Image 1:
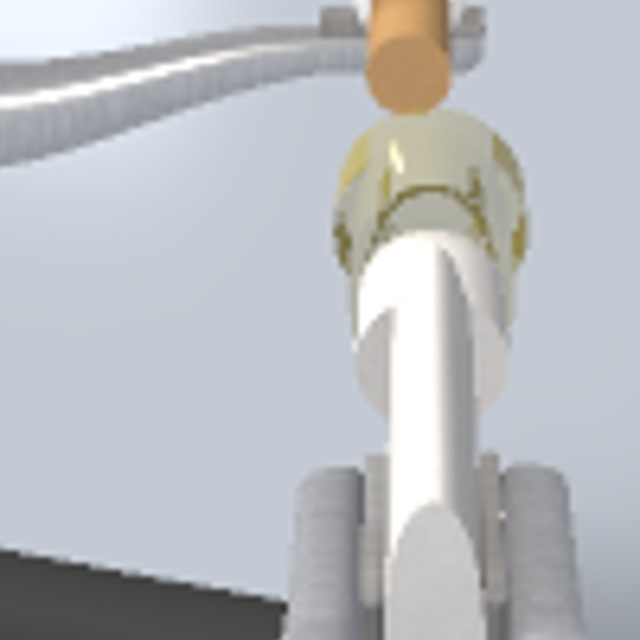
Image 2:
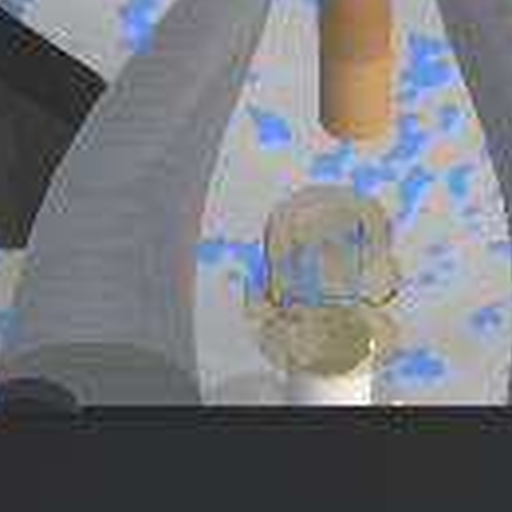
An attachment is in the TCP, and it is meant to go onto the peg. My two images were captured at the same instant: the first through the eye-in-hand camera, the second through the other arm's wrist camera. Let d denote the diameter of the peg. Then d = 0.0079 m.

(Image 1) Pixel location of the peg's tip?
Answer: [409, 75]
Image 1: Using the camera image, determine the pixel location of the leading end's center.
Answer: [430, 193]
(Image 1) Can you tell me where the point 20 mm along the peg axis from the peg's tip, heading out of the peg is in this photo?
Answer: [408, 158]
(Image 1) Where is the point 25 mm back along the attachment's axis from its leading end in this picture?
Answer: [432, 328]
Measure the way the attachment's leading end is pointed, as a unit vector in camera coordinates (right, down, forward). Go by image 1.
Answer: [-0.01, -0.47, 0.88]
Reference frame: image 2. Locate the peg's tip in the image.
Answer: [354, 117]
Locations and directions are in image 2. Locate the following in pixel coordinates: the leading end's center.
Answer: [328, 230]
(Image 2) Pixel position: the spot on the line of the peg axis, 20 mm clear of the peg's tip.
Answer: [354, 242]
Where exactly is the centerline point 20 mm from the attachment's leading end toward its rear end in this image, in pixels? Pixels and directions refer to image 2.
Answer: [329, 340]
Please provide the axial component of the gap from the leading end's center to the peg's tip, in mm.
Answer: 20.0
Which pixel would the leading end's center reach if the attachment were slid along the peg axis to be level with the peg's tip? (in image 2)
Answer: [326, 105]
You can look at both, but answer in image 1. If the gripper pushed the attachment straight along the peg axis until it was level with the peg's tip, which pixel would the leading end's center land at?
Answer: [429, 108]
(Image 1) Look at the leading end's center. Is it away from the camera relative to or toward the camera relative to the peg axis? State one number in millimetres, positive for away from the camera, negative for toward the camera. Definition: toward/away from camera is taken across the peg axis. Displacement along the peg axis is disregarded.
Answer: 3.1
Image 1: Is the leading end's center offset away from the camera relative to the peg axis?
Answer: Yes
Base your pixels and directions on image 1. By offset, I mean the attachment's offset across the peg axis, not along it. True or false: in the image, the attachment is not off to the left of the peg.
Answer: True
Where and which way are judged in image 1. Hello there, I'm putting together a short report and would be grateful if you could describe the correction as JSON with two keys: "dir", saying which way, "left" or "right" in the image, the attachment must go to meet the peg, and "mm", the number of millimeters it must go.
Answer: {"dir": "left", "mm": 1.9}
